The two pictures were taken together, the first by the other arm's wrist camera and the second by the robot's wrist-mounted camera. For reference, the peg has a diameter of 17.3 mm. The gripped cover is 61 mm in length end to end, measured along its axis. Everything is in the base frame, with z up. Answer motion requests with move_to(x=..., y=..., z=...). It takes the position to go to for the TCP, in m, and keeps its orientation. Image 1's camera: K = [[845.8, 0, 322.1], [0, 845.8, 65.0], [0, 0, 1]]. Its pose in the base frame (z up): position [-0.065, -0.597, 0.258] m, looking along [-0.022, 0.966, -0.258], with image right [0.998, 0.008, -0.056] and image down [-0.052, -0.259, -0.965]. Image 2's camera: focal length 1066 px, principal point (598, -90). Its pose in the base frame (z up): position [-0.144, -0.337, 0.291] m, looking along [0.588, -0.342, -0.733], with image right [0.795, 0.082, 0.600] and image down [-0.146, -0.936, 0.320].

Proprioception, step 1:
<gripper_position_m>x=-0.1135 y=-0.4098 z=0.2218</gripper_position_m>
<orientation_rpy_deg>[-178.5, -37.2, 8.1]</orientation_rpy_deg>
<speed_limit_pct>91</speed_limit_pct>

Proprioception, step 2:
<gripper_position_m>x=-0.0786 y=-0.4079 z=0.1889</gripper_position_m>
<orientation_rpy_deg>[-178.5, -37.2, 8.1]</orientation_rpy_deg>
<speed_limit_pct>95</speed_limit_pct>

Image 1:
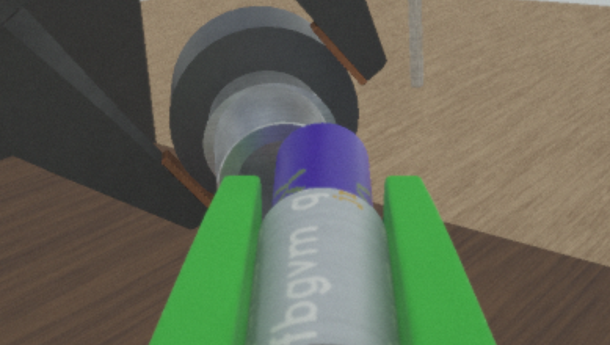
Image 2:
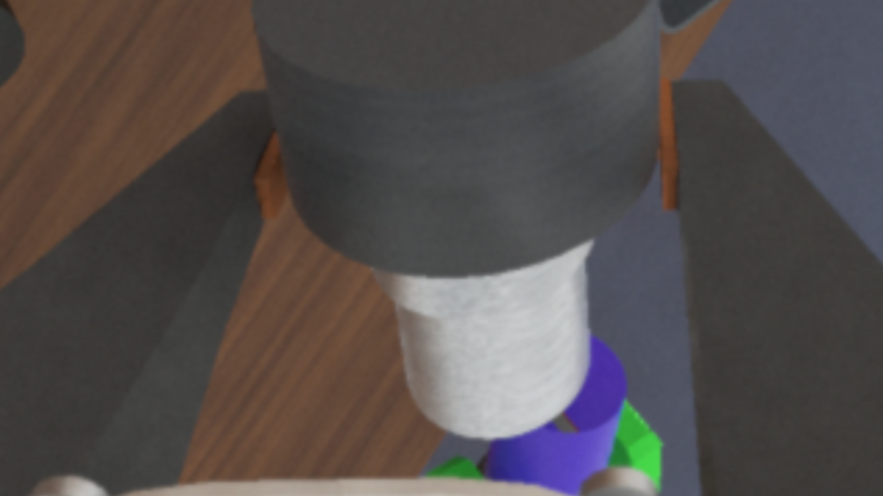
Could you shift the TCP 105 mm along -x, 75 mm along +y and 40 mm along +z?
move_to(x=-0.1836, y=-0.3329, z=0.2289)
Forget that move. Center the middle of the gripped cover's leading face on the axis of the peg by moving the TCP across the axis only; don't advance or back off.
move_to(x=-0.0706, y=-0.4087, z=0.1942)
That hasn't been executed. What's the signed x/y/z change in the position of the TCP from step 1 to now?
x=0.0349 y=0.0019 z=-0.0329
